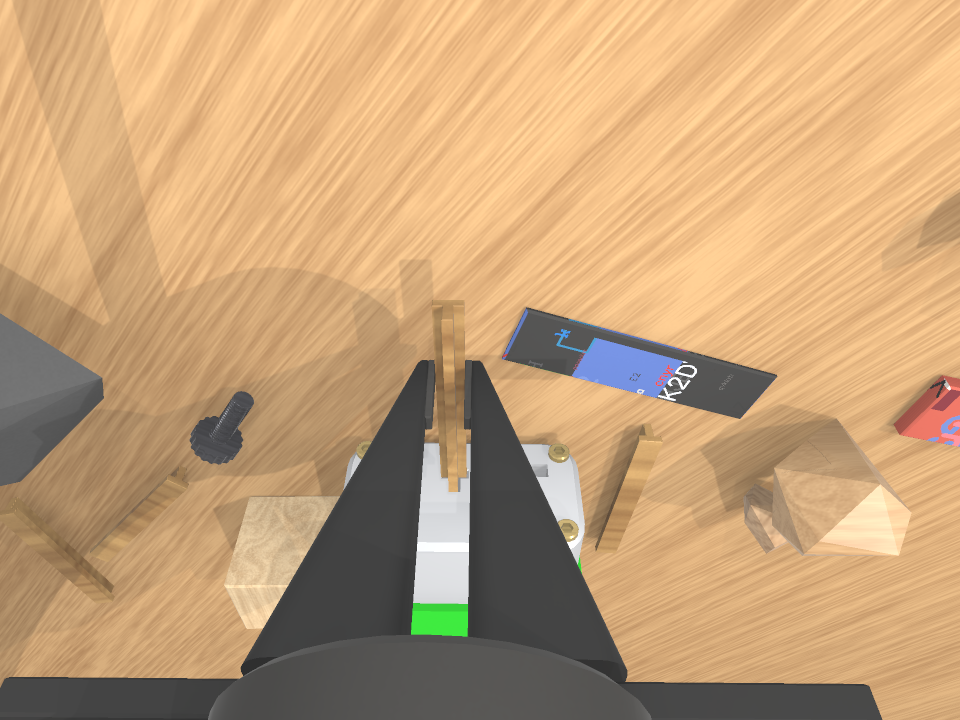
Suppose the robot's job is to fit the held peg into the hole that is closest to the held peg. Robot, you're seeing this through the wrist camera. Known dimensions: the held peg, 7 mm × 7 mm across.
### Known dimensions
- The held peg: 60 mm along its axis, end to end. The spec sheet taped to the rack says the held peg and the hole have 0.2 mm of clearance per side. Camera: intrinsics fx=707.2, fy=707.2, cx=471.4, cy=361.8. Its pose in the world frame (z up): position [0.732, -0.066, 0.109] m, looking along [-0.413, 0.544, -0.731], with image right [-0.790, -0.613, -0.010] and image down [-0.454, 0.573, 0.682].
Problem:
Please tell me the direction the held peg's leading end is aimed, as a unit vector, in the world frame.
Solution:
[-0.62, 0.79, 0.00]
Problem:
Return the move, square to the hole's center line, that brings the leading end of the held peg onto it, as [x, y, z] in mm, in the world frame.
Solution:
[-0.1, -0.1, -6.2]
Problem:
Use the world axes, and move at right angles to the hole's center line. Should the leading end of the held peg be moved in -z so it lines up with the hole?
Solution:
yes
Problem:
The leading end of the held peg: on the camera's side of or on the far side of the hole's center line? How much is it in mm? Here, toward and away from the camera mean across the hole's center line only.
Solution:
camera's side, 6 mm
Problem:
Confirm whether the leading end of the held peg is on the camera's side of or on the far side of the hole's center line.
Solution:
camera's side
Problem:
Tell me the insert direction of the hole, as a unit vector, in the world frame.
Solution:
[-0.61, 0.79, 0.00]
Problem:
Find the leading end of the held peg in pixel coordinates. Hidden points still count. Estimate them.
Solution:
(453, 481)
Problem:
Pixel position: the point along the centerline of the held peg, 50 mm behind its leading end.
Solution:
(448, 343)
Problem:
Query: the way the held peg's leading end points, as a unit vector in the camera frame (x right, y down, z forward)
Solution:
[0.00, 0.73, 0.68]
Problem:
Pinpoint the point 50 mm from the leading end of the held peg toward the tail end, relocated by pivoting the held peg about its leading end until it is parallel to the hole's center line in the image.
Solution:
(451, 343)
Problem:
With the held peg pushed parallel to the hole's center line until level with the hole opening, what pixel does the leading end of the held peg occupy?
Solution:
(453, 498)
